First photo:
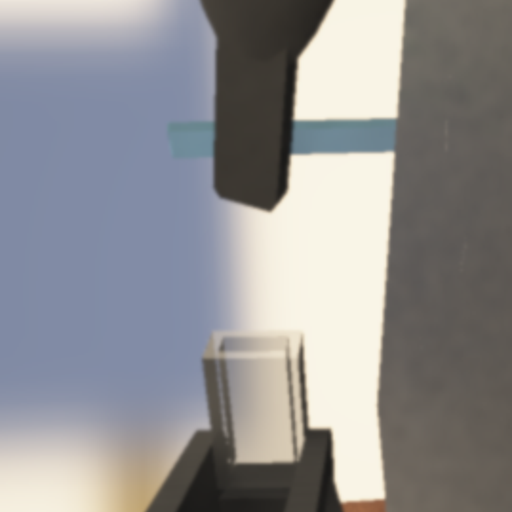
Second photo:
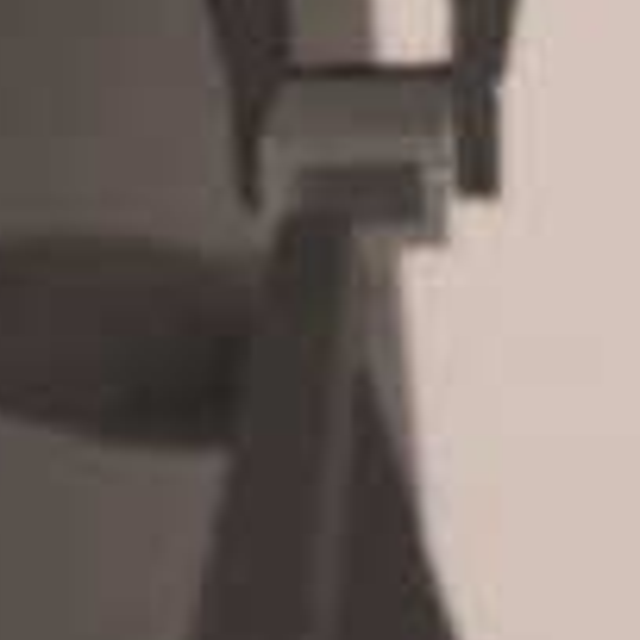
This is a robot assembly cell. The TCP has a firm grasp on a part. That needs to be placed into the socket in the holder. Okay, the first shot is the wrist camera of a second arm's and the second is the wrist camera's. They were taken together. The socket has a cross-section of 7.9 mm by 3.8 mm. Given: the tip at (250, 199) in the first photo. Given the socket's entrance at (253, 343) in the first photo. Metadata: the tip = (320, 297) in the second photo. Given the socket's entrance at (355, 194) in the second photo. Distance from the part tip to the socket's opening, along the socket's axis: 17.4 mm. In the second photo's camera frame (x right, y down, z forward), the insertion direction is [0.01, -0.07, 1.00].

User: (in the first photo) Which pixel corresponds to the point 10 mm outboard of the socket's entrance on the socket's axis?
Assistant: (246, 266)

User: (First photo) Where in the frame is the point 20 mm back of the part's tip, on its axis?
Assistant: (259, 26)

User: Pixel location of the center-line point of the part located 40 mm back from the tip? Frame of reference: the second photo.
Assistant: (88, 351)

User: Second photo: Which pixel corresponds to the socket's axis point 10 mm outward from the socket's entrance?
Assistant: (344, 235)

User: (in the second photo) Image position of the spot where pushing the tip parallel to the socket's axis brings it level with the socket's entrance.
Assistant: (341, 219)

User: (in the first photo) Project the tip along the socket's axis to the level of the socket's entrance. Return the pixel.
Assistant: (262, 337)

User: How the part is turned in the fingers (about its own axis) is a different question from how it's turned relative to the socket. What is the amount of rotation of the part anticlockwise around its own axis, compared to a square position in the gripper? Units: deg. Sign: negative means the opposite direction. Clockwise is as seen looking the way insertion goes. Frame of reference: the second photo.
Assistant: -18

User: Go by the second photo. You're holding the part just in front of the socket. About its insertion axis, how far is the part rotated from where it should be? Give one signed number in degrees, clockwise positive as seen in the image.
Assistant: +17°

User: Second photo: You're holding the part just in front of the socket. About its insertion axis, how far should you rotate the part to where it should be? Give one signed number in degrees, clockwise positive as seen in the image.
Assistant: -17°

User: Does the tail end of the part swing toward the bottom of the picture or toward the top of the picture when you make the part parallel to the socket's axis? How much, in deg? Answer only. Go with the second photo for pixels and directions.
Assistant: down, 12 degrees

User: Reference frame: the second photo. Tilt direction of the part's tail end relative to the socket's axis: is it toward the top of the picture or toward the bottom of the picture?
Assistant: up

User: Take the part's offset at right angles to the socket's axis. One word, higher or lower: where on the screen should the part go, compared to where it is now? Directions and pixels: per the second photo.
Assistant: higher

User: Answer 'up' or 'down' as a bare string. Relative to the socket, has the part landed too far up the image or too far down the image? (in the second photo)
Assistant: down

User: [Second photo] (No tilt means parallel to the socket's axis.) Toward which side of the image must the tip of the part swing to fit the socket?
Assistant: Left

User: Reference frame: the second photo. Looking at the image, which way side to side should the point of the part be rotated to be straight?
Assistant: Left

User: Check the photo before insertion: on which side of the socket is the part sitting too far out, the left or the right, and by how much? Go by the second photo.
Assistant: The left, 1 mm

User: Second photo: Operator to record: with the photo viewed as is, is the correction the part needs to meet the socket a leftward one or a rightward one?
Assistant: Rightward

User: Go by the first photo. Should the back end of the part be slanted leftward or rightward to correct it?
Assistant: It should be slanted leftward.

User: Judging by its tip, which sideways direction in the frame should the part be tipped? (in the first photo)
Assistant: Right
